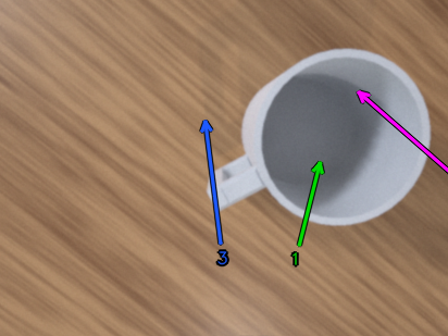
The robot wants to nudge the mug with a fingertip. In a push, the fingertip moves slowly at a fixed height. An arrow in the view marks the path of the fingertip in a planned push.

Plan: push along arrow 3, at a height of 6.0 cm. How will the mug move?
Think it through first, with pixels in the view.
The push goes from [220, 243] to [205, 121].
In the view, it goes mostly up.
The center of mass is at [303, 139]. Projected to the push's height, it's at [310, 141].
The push's line passes left of the center of mass.
Pushing up, left of the center of mass, turns it clockwise.
Answer: It slides, and turns clockwise by about 40° (seen from above).
